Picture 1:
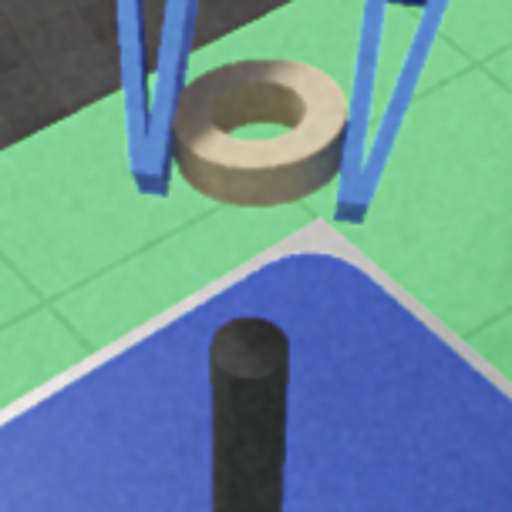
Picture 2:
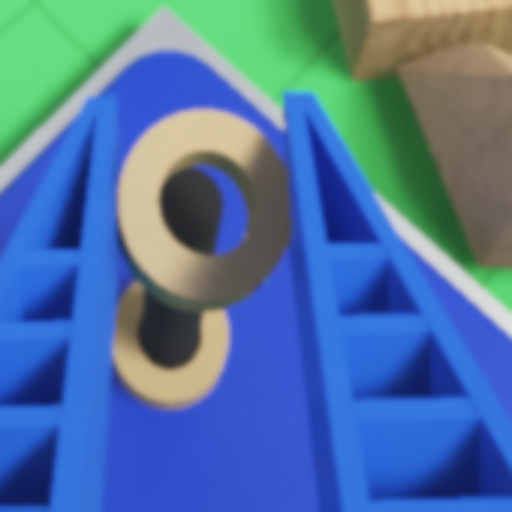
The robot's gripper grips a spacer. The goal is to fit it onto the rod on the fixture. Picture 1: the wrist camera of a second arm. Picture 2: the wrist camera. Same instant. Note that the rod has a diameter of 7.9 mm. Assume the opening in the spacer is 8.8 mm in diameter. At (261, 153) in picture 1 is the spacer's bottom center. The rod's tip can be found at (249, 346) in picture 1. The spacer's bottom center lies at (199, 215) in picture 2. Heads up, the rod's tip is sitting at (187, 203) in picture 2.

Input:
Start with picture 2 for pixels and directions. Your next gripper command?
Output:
Swing the spacer's top 5.6° to the left and 4.2° away from the viewer, pivoting on its bottom. Move the spacer 1 mm to the left and 7 mm away from the viewer. Then slide it straight on.
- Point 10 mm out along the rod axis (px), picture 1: (251, 279)
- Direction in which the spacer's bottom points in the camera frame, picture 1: [0.07, 0.69, 0.72]
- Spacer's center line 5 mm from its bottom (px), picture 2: (207, 201)
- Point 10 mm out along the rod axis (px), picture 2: (191, 168)
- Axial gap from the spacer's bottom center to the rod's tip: 19 mm
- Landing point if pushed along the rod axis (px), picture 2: (189, 281)
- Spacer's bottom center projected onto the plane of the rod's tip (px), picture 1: (258, 288)
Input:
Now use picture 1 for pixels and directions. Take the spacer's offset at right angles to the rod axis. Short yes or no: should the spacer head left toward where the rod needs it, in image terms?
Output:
Yes
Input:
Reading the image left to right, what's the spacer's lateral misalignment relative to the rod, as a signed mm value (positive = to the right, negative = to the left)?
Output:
+1 mm
